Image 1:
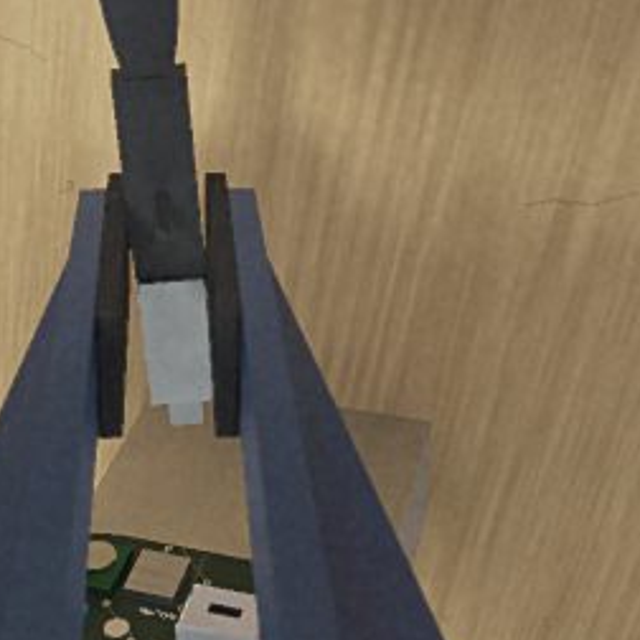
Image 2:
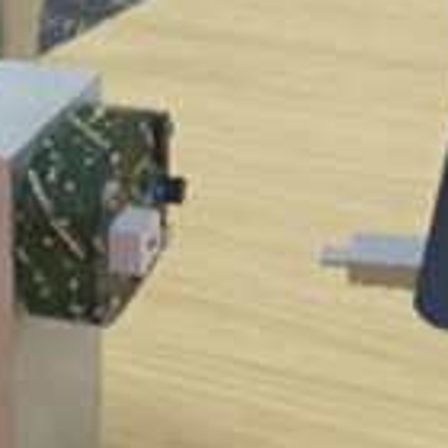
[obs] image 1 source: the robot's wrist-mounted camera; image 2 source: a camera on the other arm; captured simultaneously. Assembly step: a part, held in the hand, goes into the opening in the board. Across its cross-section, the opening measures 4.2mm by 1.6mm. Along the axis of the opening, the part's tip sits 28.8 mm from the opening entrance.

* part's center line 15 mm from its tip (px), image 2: (410, 263)
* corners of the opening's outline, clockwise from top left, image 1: (210, 603), (243, 609), (239, 618), (207, 611)
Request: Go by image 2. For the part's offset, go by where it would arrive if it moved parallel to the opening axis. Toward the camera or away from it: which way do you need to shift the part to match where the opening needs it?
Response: Toward
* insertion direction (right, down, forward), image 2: [-0.95, -0.12, 0.27]
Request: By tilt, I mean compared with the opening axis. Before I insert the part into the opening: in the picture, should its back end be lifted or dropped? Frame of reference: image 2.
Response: Dropped
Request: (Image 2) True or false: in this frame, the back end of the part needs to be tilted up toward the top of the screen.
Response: False
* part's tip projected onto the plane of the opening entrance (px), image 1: (197, 608)
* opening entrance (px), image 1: (225, 610)
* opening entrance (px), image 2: (152, 243)
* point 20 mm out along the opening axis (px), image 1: (219, 484)
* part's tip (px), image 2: (321, 255)
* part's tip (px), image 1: (187, 421)
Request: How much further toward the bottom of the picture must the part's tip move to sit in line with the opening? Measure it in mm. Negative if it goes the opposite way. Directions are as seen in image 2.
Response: 2
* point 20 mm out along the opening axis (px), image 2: (265, 258)
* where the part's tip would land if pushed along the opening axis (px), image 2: (157, 232)
